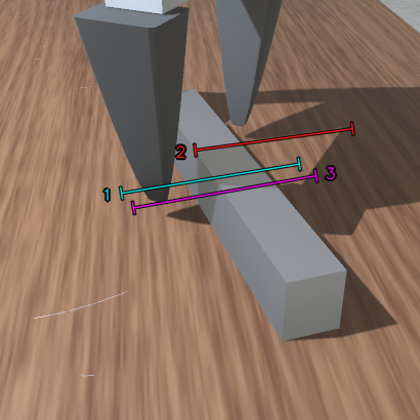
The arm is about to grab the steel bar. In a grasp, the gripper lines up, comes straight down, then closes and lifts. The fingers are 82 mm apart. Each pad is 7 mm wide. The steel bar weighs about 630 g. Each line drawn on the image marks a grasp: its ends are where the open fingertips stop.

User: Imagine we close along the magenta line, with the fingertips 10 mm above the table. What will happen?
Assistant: It's held firmly, and lifts cleanly.
